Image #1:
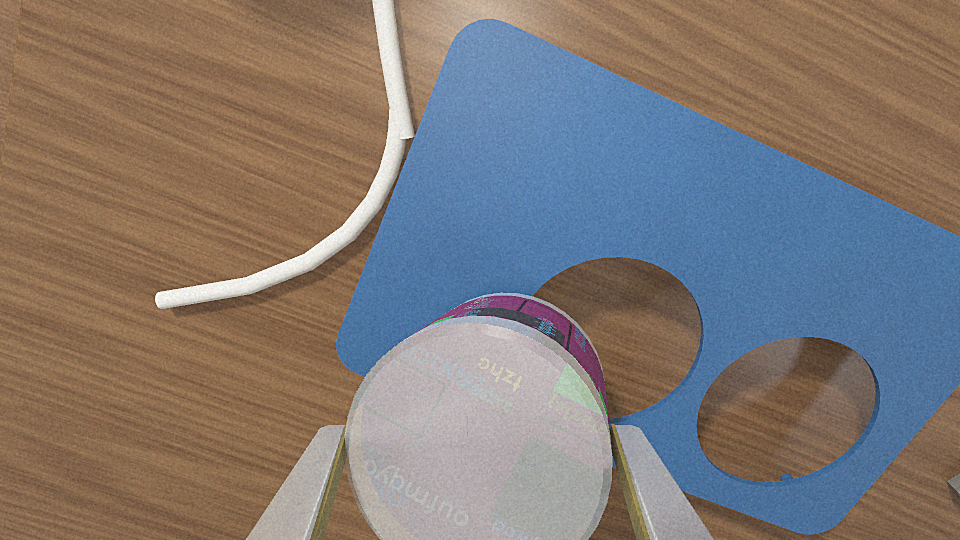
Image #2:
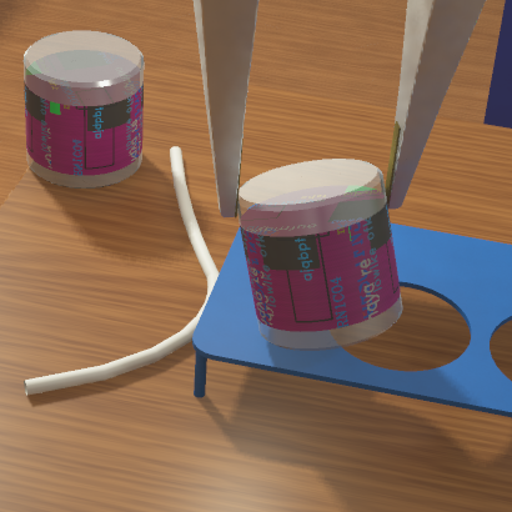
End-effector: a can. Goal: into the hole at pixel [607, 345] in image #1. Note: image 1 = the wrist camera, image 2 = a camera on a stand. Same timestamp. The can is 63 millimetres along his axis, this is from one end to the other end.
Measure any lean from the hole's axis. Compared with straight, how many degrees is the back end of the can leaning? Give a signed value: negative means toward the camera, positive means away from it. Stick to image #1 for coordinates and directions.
-20°
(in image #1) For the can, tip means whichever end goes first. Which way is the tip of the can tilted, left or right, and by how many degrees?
Right, 6 degrees
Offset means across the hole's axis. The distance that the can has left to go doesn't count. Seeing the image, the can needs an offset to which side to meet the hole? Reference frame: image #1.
The right
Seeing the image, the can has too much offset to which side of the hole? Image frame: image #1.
The left
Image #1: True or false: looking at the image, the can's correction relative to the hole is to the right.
True
